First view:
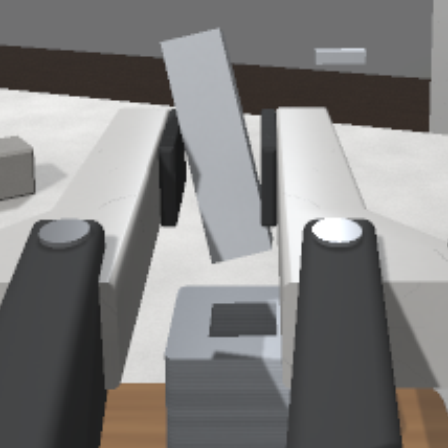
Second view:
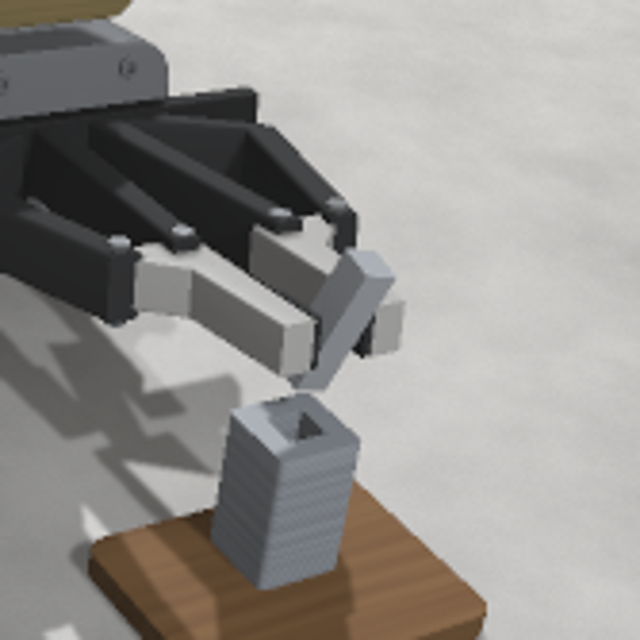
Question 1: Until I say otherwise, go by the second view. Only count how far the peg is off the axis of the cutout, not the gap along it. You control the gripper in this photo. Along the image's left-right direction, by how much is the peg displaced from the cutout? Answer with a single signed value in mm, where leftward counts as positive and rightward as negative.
+1 mm
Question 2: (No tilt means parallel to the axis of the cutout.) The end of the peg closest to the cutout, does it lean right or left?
It leans left.
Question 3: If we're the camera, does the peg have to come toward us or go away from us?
toward us
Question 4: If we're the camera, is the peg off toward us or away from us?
away from us
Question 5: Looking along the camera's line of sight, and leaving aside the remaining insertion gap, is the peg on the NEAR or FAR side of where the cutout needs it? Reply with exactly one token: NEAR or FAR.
FAR
